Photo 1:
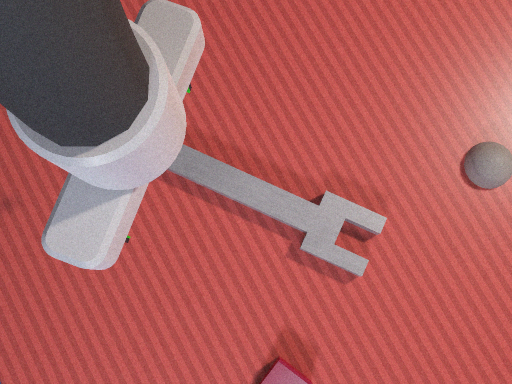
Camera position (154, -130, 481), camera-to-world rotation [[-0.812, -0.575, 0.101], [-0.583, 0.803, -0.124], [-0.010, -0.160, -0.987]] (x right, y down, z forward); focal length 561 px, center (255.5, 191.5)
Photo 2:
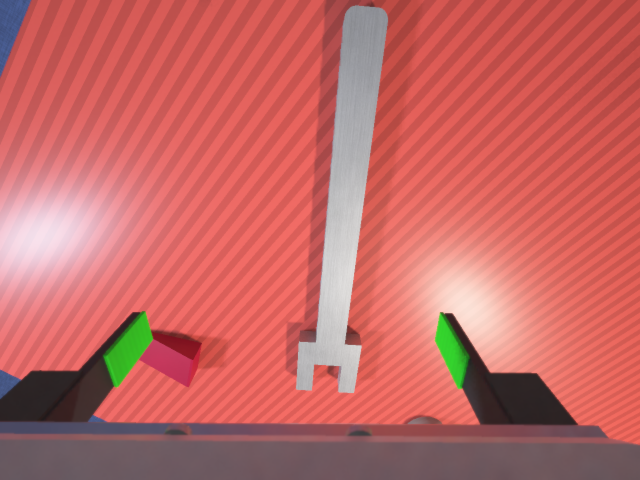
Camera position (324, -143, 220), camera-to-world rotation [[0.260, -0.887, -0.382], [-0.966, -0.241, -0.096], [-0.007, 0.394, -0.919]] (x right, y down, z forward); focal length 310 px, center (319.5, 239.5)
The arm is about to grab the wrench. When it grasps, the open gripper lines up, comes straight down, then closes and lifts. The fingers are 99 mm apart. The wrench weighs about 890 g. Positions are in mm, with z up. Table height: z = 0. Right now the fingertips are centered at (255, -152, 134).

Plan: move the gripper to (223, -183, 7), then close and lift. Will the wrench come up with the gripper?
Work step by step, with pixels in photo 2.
Open fingertips: (273, 260) and (402, 260)
Their height above the table: 7 mm
Way in: clear.
The fingers overlap it by 8 mm from their tips.
Width at the pads: 24 mm
Once gripped, the pads press on it about 5° from head-on.
Weight: about 890 g
Center of mass: (338, 259), 1 mm horizontally from the middle of where it's gripped
The pads can hold that.
Answer: Yes

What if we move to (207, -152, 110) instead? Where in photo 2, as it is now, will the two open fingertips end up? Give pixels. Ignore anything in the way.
(170, 371) and (378, 372)

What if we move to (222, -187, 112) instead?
(248, 366) and (463, 367)

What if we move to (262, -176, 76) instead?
(254, 253) and (447, 253)

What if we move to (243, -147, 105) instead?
(169, 303) and (393, 303)
